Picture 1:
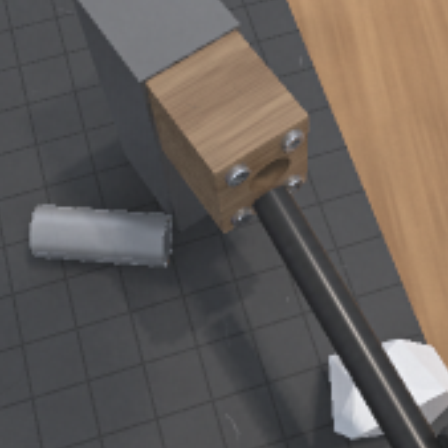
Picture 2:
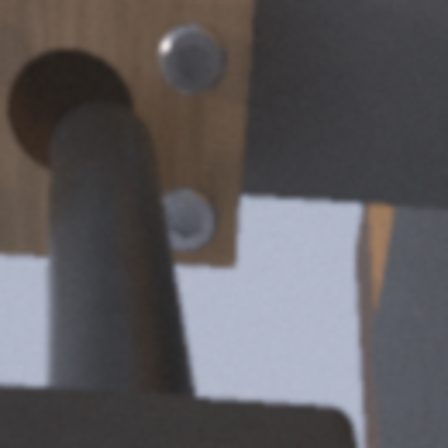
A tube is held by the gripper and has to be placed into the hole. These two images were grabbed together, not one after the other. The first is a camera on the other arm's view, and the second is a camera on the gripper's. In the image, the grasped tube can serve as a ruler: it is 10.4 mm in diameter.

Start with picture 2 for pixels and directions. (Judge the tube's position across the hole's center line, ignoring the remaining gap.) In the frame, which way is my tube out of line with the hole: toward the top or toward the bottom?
bottom
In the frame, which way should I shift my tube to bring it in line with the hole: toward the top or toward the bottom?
top
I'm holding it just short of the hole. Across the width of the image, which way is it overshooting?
To the right.
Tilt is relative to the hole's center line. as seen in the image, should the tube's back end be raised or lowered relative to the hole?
it should be raised.
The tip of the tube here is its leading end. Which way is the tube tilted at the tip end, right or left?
Left
